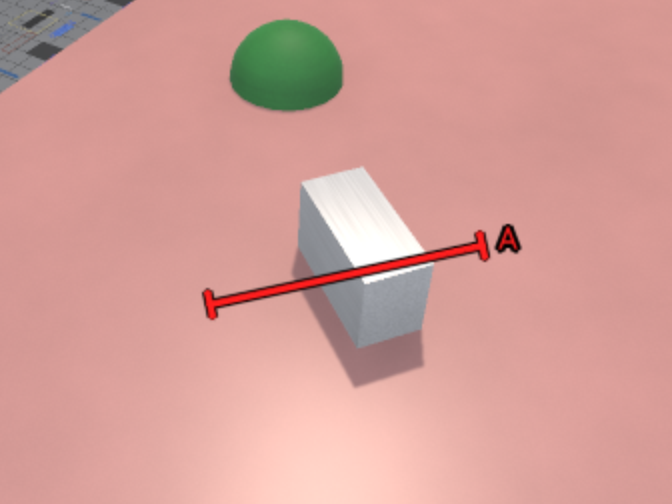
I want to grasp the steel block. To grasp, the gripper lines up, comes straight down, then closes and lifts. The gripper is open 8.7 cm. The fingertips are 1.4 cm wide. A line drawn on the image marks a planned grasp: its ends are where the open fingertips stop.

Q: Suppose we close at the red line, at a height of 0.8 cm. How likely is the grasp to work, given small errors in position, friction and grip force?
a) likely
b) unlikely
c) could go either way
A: a
